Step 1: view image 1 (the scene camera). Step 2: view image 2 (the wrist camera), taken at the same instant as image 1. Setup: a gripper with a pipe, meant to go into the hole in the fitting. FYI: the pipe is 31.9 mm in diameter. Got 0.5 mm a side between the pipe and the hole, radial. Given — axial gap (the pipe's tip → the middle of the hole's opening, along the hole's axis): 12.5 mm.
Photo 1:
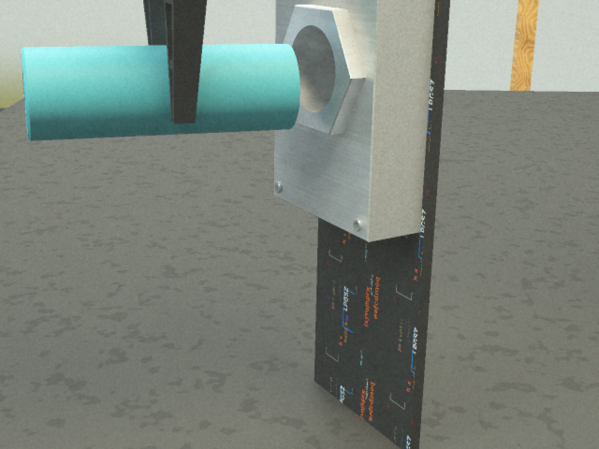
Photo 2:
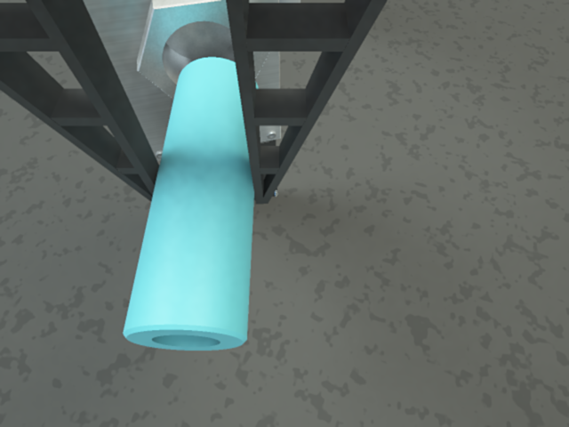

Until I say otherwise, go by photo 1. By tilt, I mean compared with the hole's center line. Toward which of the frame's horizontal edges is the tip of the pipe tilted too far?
Toward the bottom edge
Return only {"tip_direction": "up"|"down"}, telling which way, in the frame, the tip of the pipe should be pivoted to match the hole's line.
{"tip_direction": "up"}
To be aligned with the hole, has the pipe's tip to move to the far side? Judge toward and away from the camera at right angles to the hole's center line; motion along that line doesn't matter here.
yes
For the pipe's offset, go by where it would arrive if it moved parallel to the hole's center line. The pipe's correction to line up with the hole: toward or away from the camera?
Away
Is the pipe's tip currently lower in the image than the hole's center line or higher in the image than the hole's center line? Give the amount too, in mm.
5.9 mm lower
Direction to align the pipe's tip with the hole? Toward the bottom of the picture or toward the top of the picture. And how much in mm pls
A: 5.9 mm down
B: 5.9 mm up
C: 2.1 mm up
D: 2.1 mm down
B
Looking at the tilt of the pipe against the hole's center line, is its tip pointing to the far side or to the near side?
near side
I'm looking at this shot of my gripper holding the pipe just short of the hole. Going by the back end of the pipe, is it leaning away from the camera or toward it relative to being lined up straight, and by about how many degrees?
Away from the camera, 13°
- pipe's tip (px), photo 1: (287, 86)
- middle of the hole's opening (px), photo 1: (311, 69)
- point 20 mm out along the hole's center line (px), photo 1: (266, 72)
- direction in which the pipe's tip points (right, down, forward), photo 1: [0.95, -0.08, 0.30]
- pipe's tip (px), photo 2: (219, 92)
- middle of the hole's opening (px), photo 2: (205, 61)
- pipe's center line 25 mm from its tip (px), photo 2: (212, 140)
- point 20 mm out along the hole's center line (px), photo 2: (212, 95)
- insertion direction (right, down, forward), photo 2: [-0.23, -0.85, 0.48]
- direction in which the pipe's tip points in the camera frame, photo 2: [0.00, -0.87, 0.50]
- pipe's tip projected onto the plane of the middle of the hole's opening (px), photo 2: (214, 71)
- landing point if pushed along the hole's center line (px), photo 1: (315, 84)
